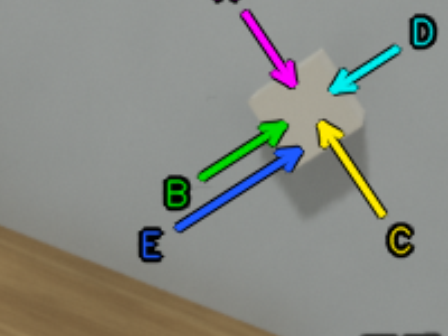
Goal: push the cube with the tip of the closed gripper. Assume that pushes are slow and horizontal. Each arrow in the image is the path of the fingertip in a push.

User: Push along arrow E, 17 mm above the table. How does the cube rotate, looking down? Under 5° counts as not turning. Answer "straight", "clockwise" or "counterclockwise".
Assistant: counterclockwise

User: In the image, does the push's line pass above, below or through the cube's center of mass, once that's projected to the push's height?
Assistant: Below it

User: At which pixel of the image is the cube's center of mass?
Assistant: (308, 107)

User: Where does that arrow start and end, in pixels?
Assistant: From (178, 227) to (298, 151)
